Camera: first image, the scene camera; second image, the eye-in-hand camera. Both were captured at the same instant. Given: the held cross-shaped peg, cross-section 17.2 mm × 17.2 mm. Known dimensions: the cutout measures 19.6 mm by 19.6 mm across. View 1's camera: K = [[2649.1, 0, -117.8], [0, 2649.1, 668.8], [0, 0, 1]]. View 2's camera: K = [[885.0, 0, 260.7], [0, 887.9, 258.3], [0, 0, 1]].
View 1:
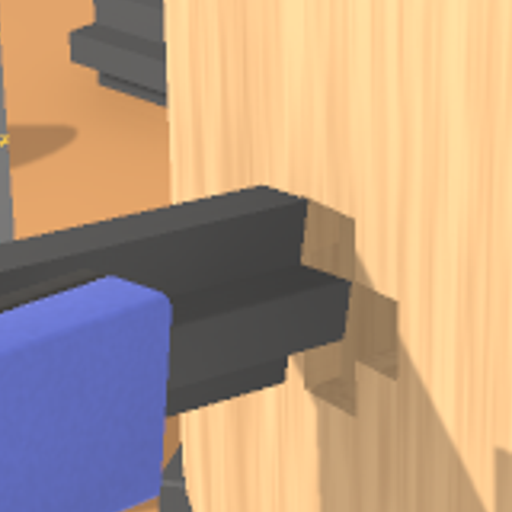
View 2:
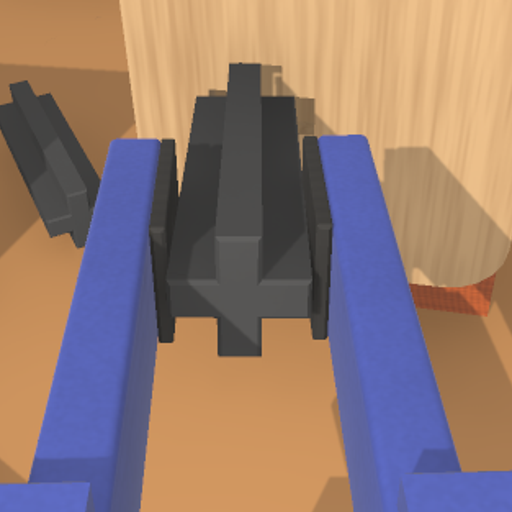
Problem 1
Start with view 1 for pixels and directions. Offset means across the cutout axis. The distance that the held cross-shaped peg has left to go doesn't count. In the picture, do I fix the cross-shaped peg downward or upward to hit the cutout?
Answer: Fix it downward in the picture.

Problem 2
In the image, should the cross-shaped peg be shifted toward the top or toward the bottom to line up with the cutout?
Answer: Toward the bottom

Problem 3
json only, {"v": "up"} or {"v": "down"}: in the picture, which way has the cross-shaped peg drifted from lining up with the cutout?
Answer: {"v": "up"}

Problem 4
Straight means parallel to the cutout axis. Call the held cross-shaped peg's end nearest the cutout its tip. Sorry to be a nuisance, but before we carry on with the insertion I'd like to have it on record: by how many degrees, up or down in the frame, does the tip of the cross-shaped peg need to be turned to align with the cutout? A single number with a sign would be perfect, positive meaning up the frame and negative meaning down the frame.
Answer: +3°

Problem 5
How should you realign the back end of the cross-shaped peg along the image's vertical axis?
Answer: Tilt it down

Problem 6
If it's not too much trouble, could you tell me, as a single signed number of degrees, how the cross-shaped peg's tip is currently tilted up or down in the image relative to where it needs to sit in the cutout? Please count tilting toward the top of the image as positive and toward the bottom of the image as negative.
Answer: -3°

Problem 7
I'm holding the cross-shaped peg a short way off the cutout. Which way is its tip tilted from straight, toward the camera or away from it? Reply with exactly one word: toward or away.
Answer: away

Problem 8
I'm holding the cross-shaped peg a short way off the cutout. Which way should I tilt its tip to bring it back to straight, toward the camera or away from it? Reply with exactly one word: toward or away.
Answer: toward
